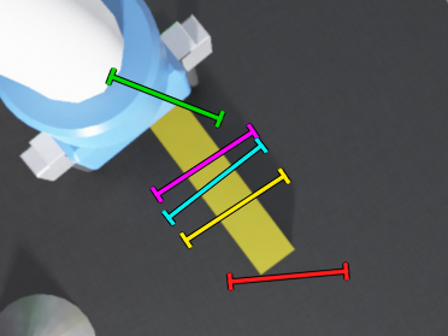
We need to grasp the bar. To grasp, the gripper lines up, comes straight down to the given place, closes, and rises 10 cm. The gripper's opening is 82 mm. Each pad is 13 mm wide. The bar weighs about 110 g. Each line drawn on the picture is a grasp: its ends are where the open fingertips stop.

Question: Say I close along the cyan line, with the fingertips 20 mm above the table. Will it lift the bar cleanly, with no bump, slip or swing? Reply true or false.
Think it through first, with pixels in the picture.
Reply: Open fingertips: (168, 217) and (261, 145)
Way in: clear.
The fingers overlap it by 6 mm from their tips.
Width at the pads: 28 mm
Once gripped, the pads press on it head-on.
Weight: about 110 g
Center of mass: (211, 175), 5 mm horizontally from the middle of where it's gripped
The pads can hold that.
Answer: true
